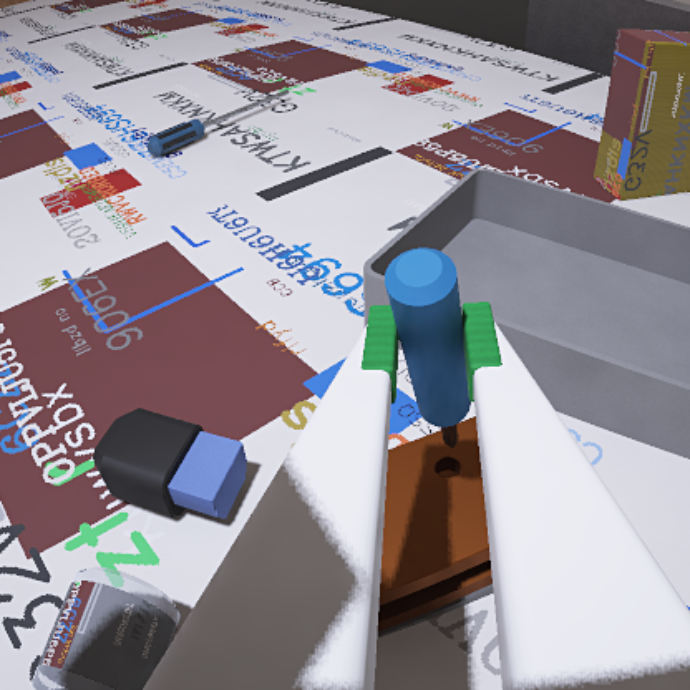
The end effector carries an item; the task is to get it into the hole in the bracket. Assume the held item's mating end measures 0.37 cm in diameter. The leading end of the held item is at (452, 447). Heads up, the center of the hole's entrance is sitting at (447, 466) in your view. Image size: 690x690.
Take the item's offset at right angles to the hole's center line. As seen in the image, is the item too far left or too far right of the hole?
Too far right

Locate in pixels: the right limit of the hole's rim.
(460, 466)

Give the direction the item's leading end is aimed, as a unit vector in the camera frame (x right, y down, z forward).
[0.13, 0.66, 0.74]

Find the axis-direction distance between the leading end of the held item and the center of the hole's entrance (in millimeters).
6.9 mm

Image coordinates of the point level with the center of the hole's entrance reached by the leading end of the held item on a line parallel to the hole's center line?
(452, 463)

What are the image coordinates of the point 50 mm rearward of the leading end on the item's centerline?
(432, 341)

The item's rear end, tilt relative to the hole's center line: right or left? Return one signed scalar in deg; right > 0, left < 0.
-4

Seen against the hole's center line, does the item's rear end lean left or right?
left

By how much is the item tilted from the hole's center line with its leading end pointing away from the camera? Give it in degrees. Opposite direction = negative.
+15
